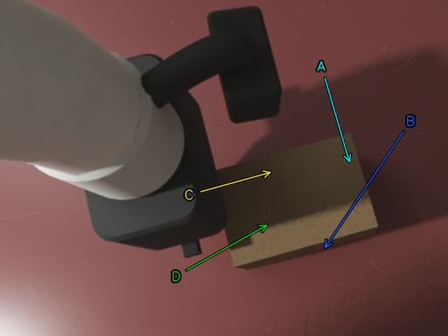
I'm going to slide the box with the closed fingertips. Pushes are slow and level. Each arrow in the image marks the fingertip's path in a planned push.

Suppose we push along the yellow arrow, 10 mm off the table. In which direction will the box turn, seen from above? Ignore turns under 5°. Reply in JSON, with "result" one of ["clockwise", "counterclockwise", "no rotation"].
{"result": "clockwise"}
